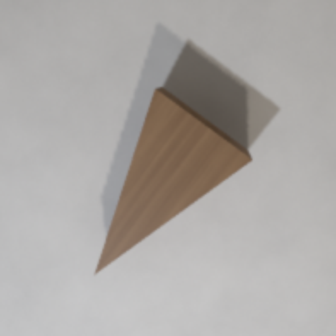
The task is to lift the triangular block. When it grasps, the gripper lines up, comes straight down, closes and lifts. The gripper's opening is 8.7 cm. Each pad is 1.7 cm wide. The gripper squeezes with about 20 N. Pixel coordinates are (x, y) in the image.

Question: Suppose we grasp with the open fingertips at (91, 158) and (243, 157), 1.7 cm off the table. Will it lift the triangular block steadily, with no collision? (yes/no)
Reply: no
